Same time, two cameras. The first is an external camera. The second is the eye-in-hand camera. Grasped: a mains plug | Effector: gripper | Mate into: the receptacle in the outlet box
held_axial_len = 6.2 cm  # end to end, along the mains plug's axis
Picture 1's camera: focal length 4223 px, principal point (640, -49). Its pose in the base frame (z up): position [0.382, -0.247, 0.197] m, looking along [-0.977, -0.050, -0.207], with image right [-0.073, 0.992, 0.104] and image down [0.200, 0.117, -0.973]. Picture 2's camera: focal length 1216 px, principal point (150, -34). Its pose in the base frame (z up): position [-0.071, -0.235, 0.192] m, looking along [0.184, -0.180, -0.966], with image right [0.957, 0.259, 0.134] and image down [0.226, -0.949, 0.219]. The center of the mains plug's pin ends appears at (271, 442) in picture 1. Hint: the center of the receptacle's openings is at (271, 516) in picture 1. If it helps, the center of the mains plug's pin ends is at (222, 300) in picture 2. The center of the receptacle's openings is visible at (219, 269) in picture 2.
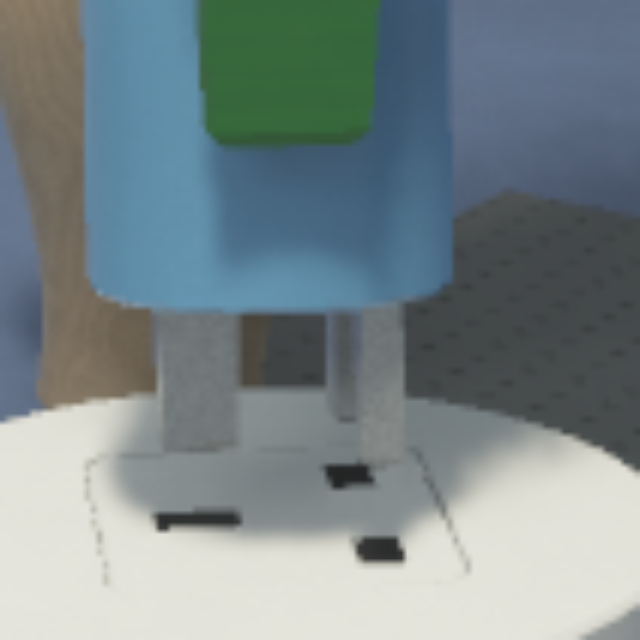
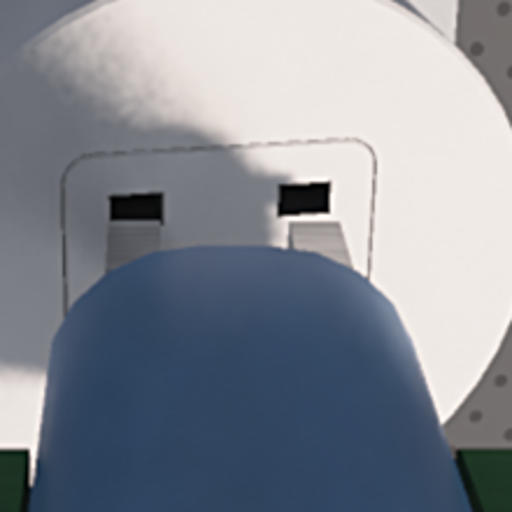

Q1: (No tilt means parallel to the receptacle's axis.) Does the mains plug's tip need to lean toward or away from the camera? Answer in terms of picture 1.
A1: It needs to lean away from the camera.

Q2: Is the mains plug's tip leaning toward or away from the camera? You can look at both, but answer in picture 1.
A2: It's leaning toward the camera.

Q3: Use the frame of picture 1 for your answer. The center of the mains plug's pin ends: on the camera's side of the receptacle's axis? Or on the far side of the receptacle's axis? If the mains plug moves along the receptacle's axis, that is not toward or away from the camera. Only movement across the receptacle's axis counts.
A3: far side

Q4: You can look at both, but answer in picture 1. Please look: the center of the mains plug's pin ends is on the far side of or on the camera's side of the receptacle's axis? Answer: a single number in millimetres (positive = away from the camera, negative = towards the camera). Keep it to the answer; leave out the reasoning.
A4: 1.1
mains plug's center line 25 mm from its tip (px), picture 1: (268, 199)
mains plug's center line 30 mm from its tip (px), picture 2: (238, 466)
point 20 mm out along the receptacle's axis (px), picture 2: (252, 361)
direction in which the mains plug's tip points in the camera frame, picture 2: [0.00, -0.30, 0.95]
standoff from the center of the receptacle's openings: 7.5 mm
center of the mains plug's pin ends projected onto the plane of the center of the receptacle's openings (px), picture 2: (211, 269)
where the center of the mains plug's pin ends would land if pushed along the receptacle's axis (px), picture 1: (271, 512)
